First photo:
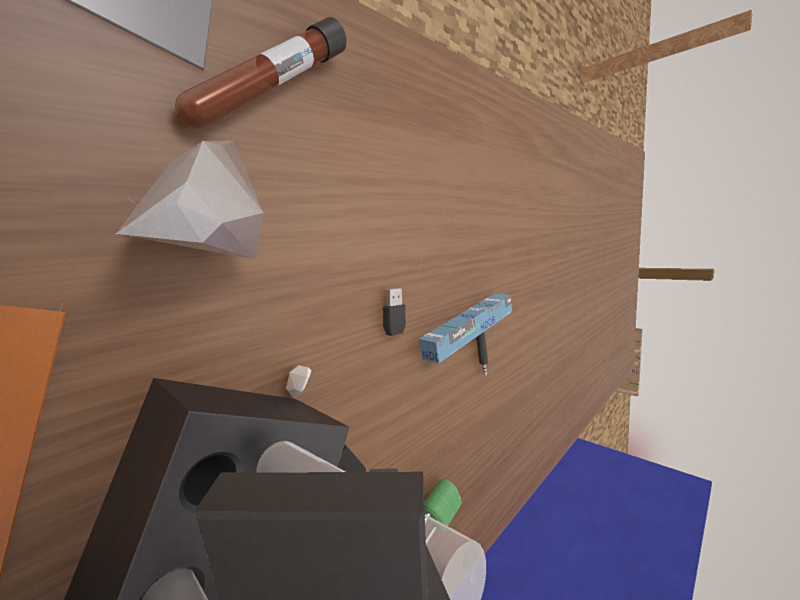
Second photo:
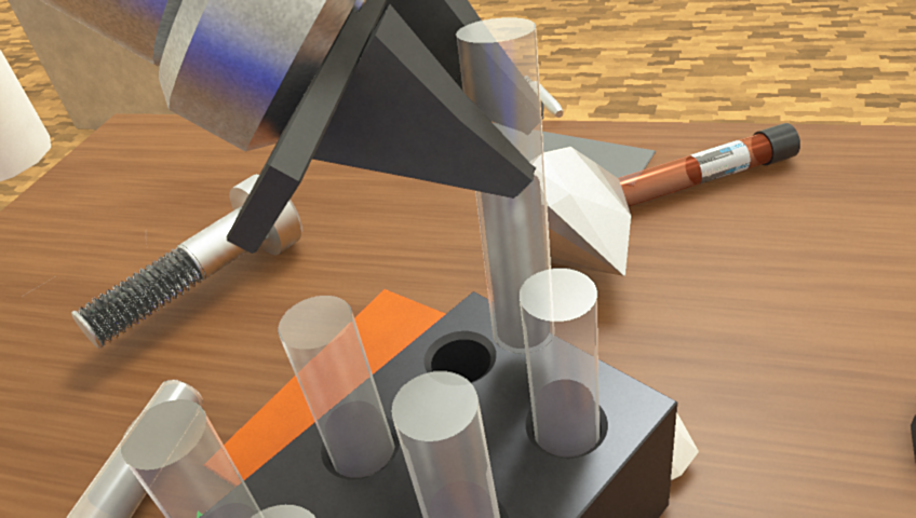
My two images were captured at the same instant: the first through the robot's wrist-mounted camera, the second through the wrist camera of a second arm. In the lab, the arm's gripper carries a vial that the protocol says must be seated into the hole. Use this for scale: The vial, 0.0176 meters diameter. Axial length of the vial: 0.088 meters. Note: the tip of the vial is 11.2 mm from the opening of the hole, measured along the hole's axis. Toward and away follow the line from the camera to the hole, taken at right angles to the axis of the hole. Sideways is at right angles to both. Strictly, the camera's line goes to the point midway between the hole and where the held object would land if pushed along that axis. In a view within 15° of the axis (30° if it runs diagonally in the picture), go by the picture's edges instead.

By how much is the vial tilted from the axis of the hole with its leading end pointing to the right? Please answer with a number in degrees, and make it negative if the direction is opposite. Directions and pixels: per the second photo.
-1
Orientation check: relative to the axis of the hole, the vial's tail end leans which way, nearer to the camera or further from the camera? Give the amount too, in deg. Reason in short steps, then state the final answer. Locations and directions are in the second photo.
Leading end at (523, 335)
50 mm back along its center line: (509, 180)
If it were straight, that would be at (507, 193)
The difference has a component of 12.9 px further from the camera
At about 2.32 px/mm, that's 12.9 / 2.32 = 5.6 mm
Its tail end leans asin(5.6 / 50) = 6° that way, so its leading end points nearer to the camera
Answer: further, 6°
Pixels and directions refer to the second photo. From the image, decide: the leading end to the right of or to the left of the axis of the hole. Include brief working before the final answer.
Leading end at (523, 335), hole at (460, 357)
Gap along the axis ≈ 11.2 mm
Pushed straight in, it lands at (526, 361)
Its miss has a component of 65.3 px to the right
Scale that way ≈ 3.34 px/mm
Offset = 65.3 / 3.34 = 19.6 mm
Answer: right
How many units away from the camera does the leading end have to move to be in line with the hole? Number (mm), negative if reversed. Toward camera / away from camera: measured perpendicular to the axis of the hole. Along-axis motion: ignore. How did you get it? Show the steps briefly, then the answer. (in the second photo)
The second photo: leading end at (523, 335), hole at (460, 357)
The first photo: leading end at (278, 464), hole at (212, 482)
Let g be the gap along the axis, d the offset away from the second photo's camera, and s the offset to the right in the second photo
s ≈ 19.6 mm
In the second photo it looks 2.5 mm out along the axis: 0.68 g + 0.73 d - 0.05 s = 2.5
In the first photo it looks 11.4 mm out along the axis: 0.56 g - 0.83 d + 0.02 s = 11.4
Solving: g = 11.2 mm, d = -5.7 mm
Answer: 5.7
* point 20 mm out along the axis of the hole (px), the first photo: (234, 508)
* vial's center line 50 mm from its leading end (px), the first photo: (356, 515)
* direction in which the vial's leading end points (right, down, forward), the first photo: [-0.69, 0.03, 0.72]
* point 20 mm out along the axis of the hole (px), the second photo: (450, 310)
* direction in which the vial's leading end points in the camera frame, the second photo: [0.12, 0.83, 0.55]
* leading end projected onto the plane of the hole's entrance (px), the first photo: (264, 453)
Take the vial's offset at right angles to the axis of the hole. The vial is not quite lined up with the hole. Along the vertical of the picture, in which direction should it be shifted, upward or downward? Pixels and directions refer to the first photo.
Downward
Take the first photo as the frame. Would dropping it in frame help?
Yes
